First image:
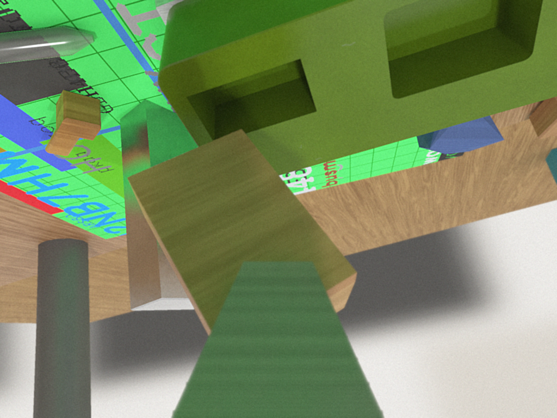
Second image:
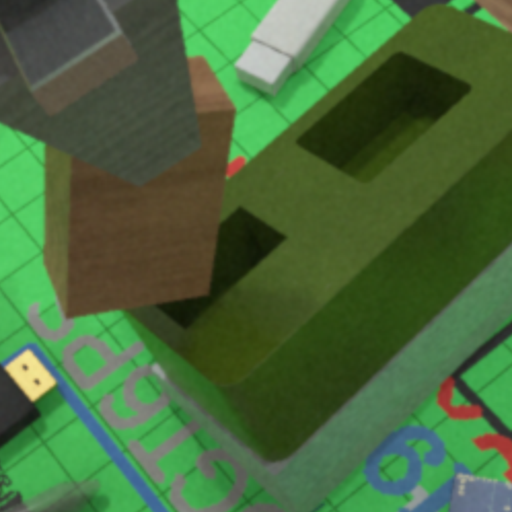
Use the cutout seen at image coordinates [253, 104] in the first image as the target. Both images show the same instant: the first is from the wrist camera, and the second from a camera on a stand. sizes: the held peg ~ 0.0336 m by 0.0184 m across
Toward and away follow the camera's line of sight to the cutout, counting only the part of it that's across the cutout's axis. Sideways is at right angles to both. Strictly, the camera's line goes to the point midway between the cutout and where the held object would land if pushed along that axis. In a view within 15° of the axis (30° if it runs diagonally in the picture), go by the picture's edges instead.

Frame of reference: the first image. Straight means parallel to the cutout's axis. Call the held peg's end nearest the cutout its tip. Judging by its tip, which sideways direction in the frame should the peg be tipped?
Right
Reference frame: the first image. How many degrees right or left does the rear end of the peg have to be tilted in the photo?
28° left.
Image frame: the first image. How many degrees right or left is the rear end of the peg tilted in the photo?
28° right.
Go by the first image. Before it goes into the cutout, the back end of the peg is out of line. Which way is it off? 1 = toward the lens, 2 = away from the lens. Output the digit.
2
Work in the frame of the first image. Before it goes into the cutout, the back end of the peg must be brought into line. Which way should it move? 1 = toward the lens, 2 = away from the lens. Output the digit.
1
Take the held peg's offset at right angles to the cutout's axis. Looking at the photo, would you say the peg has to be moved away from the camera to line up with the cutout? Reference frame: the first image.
No
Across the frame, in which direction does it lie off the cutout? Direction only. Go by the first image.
left
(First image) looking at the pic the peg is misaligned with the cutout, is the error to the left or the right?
to the left
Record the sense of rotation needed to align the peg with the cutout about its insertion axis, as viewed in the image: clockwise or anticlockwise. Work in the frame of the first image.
anticlockwise
